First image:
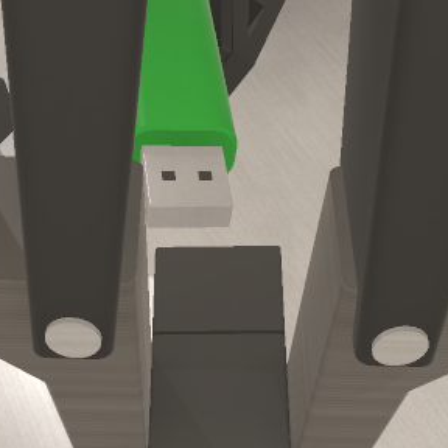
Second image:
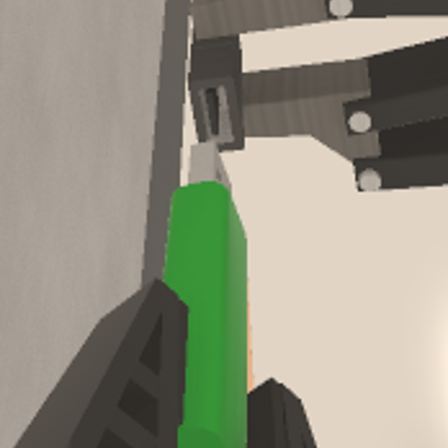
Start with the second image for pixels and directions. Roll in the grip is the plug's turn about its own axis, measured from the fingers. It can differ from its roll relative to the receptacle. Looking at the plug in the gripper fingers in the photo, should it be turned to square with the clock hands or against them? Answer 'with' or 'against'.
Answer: against
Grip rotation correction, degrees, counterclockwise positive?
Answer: +27°
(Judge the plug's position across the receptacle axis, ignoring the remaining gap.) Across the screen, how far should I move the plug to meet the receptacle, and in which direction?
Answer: 0.6 mm to the right
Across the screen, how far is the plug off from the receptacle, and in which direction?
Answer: 0.6 mm to the left
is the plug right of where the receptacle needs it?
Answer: no
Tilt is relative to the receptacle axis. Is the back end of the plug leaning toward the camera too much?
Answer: No
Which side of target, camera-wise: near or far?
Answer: Far.
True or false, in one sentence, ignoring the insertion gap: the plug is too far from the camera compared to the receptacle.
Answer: True, it is too far from the camera.
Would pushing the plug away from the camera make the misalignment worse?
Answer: Yes
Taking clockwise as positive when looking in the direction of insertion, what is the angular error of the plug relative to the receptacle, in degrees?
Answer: -8°
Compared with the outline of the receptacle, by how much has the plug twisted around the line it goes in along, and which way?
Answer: Anticlockwise, 8°.
